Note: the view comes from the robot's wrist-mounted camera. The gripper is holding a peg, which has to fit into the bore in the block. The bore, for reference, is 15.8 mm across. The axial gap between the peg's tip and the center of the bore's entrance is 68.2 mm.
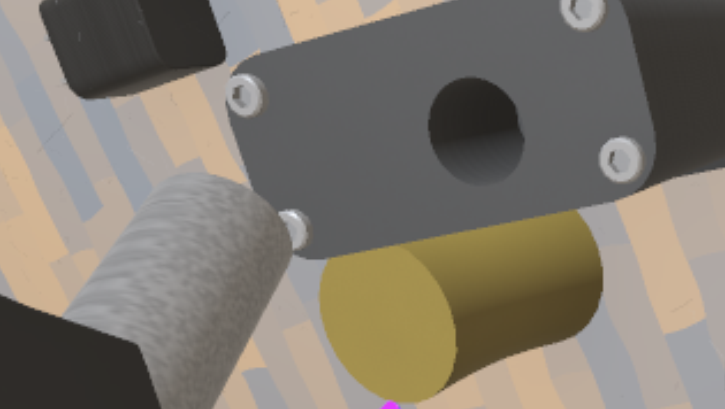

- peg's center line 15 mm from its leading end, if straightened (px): [81, 266]
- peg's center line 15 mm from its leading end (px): [151, 343]
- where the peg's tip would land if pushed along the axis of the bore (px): [554, 147]
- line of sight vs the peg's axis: 44°
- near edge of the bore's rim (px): [522, 122]
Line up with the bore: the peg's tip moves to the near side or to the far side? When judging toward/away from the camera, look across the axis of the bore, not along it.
far side
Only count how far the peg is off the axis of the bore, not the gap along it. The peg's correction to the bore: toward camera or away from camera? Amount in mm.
Away from camera, 11.8 mm.
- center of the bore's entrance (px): [475, 132]
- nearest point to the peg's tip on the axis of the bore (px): [102, 205]
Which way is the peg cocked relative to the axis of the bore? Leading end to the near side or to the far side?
far side
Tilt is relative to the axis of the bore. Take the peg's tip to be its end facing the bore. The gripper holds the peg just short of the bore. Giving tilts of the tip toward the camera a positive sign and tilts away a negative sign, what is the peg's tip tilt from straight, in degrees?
-8°
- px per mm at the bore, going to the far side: 6.0
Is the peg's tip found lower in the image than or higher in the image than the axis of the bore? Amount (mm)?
lower, 4.4 mm
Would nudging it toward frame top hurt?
No
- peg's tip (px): [220, 231]
